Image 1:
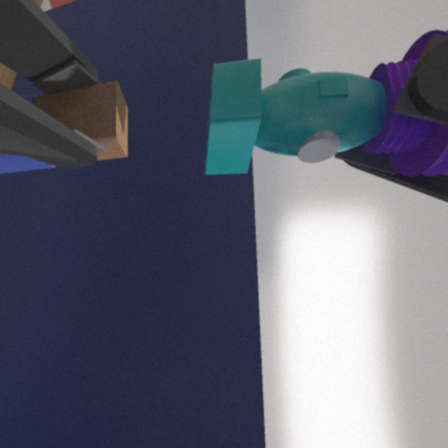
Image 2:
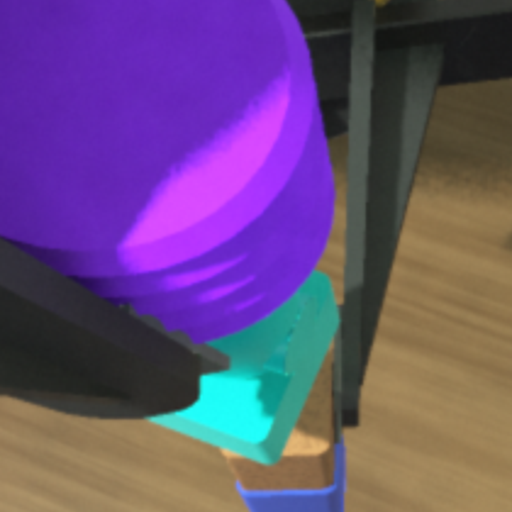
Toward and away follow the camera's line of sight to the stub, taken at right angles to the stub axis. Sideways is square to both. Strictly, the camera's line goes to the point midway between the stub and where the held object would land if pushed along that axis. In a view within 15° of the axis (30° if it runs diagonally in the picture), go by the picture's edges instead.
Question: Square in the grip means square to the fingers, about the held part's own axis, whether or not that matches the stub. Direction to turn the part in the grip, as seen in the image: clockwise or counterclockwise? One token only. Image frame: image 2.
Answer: counterclockwise
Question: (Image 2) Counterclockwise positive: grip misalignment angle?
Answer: -23°
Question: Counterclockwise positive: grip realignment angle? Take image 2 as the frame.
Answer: +23°
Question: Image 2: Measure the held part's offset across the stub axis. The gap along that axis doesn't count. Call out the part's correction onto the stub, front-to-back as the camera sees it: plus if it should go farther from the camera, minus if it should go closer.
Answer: +2 mm
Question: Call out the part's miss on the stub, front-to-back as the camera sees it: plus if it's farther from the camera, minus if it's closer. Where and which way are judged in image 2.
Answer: -2 mm
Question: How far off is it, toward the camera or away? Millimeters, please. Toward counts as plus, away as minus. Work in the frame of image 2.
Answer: +2 mm
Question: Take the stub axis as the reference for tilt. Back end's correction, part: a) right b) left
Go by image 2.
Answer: a
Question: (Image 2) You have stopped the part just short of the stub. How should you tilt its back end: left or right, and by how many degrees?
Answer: Right, 3°
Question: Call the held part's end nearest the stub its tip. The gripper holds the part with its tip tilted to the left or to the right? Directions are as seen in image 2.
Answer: The tip is tilted to the right.
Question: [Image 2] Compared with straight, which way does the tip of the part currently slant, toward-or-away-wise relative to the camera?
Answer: Toward the camera
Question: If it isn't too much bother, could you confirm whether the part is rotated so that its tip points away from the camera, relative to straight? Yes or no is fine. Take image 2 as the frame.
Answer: No
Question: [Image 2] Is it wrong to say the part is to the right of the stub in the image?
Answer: Yes
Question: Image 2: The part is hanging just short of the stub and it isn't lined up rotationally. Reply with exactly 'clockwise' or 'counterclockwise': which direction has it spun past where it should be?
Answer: clockwise
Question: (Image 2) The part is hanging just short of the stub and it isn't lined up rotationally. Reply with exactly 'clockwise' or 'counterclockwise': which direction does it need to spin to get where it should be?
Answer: counterclockwise
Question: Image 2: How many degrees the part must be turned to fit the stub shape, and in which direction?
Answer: 23° counterclockwise
